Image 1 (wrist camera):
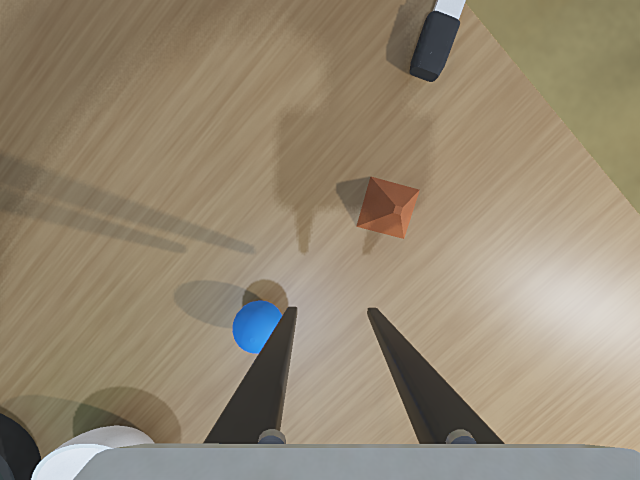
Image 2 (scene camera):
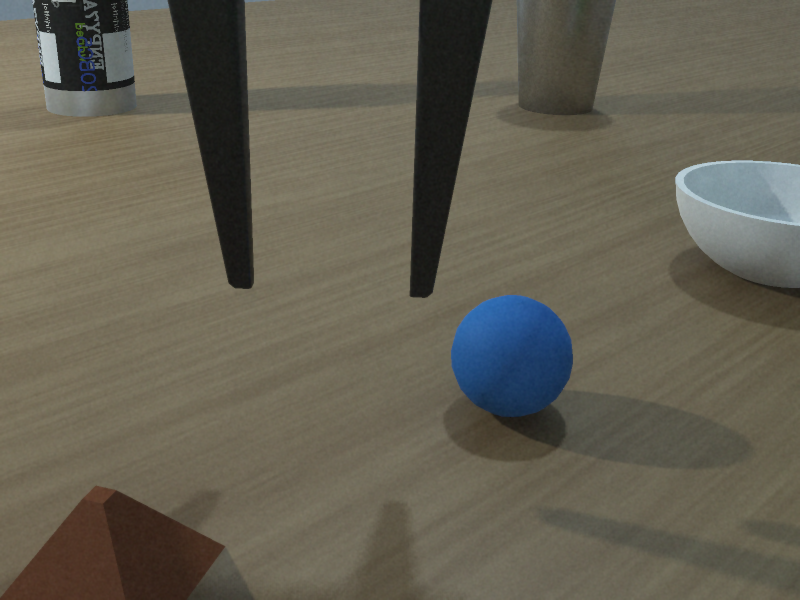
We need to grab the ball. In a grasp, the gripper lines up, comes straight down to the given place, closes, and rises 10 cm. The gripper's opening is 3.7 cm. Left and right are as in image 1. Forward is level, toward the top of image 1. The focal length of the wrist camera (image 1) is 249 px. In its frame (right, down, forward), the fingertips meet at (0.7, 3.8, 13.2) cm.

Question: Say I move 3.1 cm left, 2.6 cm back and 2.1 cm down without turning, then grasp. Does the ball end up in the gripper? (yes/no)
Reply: no

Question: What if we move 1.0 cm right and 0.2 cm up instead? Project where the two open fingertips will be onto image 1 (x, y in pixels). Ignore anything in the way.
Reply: (315, 312) and (386, 313)

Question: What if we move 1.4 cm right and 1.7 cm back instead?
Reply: (324, 340) and (392, 341)
